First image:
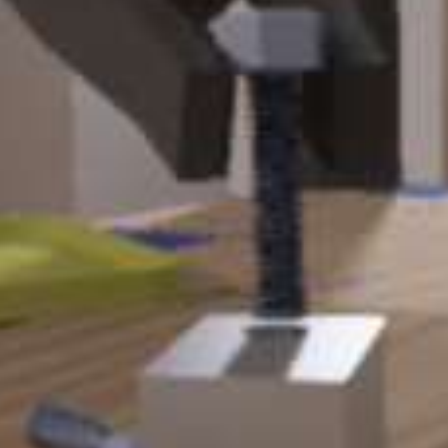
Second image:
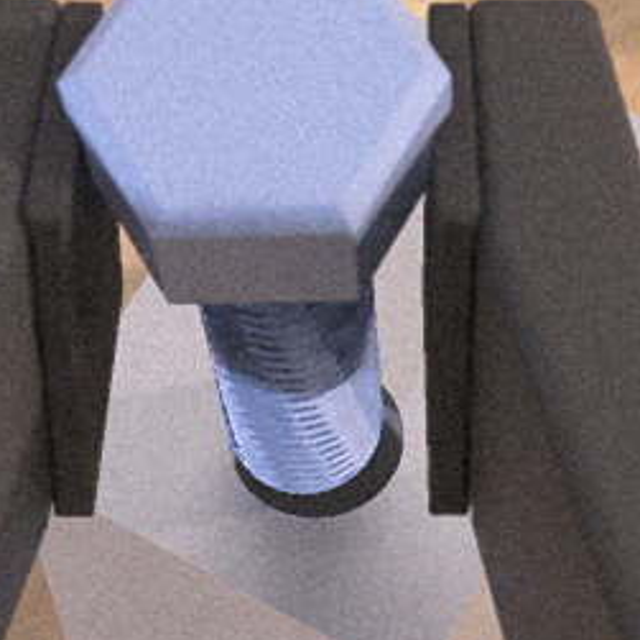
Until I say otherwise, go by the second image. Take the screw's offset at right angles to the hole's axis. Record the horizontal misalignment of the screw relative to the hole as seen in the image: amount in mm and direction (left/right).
0.8 mm left
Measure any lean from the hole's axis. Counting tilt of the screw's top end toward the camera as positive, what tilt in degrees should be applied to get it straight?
-7.0°
